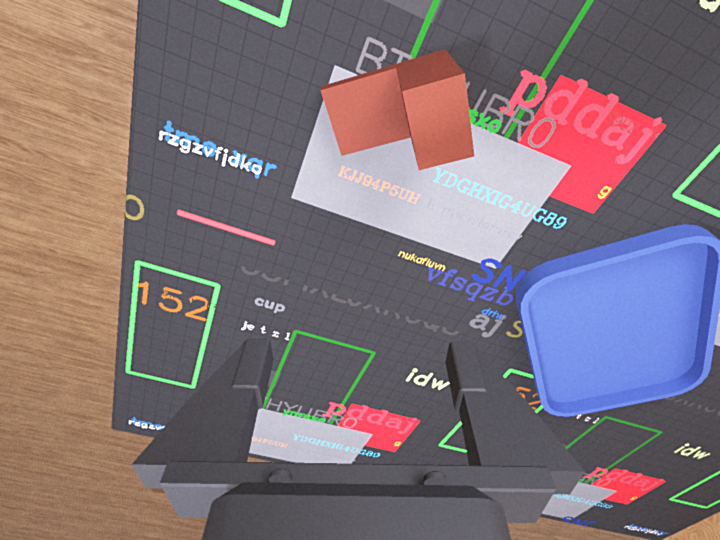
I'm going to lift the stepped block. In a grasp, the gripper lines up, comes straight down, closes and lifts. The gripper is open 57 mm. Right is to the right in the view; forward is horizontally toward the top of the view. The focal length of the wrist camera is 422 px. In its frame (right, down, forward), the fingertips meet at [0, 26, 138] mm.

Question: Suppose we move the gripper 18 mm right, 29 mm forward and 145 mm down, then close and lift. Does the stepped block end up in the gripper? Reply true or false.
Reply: false
